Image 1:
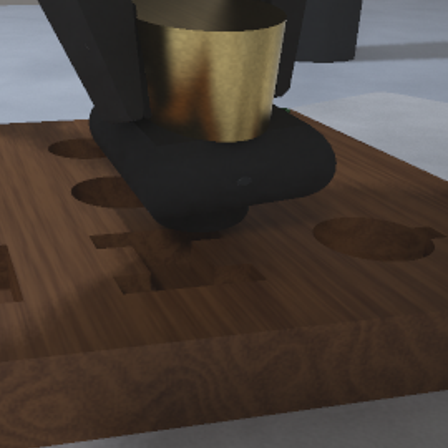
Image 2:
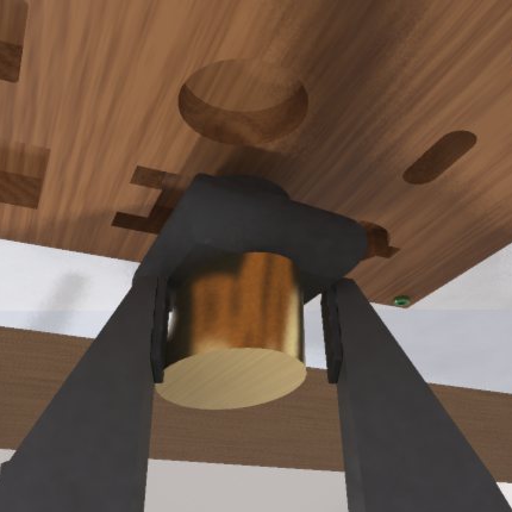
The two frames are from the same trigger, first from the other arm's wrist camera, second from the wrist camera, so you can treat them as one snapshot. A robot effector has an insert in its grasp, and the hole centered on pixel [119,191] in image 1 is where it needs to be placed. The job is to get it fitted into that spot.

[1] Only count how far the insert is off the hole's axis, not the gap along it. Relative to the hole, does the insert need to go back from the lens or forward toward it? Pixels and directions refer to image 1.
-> Back from the lens, 19 mm.

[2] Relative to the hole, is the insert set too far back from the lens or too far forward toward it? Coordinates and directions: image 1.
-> Too far forward toward the lens, 19 mm.

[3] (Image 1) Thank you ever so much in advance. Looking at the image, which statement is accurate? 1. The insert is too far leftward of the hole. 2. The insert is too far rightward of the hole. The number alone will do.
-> 2

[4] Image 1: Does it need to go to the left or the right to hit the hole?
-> left

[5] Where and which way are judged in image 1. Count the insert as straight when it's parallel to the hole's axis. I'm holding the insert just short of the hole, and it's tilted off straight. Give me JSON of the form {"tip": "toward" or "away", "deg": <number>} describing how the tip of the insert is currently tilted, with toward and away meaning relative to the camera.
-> {"tip": "away", "deg": 4}

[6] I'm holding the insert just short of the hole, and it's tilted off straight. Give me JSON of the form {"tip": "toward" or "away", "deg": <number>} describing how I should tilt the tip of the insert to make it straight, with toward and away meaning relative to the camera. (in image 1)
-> {"tip": "toward", "deg": 4}

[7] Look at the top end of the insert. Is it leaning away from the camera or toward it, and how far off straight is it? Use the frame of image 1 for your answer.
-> Toward the camera, 4 degrees

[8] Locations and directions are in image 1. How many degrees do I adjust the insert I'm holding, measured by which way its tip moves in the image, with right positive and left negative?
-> -4°

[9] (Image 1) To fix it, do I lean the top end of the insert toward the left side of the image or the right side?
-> Right side

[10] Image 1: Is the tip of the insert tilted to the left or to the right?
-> The tip is tilted to the right.
